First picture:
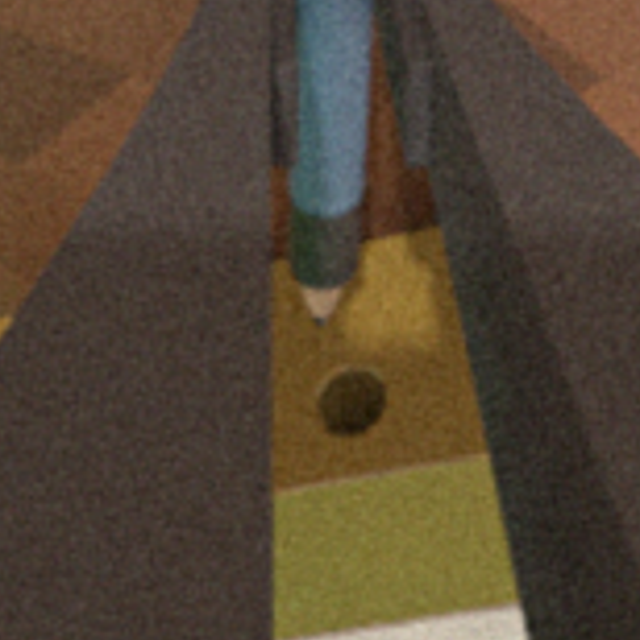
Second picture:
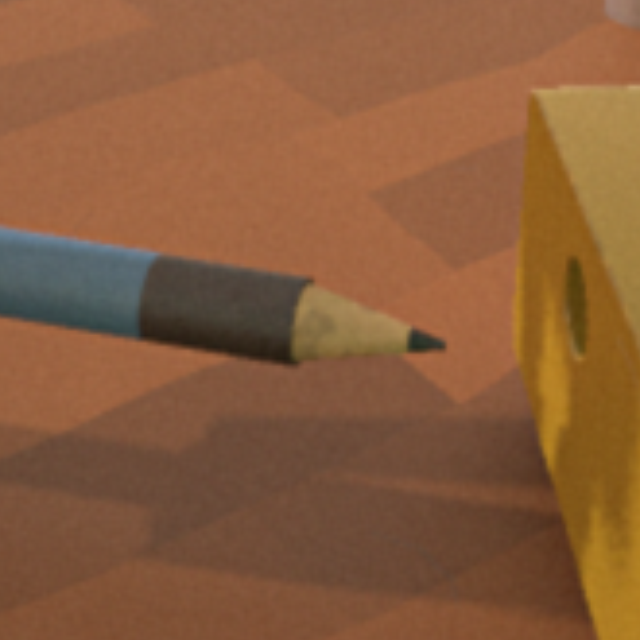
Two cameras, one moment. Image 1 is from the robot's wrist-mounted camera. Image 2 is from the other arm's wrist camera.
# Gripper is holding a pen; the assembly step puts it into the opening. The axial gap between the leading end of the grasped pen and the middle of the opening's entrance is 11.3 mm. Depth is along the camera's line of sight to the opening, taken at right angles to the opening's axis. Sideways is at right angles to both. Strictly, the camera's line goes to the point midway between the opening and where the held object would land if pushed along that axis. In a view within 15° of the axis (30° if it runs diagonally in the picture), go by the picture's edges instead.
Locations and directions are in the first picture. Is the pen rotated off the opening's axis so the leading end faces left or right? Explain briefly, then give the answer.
Leading end at (320, 323)
50 mm back along its center line: (330, 41)
If it were straight, that would be at (162, 53)
The difference has a component of 148.4 px right
At about 10.03 px/mm, that's 148.4 / 10.03 = 14.8 mm
Its tail end leans asin(14.8 / 50) = 17° that way, so its leading end points left
Final answer: Left

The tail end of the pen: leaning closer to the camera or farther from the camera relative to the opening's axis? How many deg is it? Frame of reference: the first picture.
Closer, 10°

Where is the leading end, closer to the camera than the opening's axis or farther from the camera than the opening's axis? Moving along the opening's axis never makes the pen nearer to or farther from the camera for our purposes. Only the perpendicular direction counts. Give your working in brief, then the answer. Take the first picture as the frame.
The first picture: leading end at (320, 323), opening at (350, 400)
The second picture: leading end at (445, 346), opening at (575, 307)
Let g be the gap along the axis, d the offset away from the first picture's camera, and s the offset to the right in the first picture
s ≈ 1.5 mm
In the first picture it looks 9.0 mm out along the axis: 0.57 g + 0.82 d - 0.01 s = 9.0
In the second picture it looks 11.5 mm out along the axis: 0.98 g + 0.04 d + 0.21 s = 11.5
Solving: g = 11.3 mm, d = 3.1 mm
Final answer: Farther
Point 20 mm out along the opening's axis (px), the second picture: (347, 319)
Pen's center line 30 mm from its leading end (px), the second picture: (119, 291)
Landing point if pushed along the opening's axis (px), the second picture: (572, 339)
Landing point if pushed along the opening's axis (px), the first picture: (349, 374)
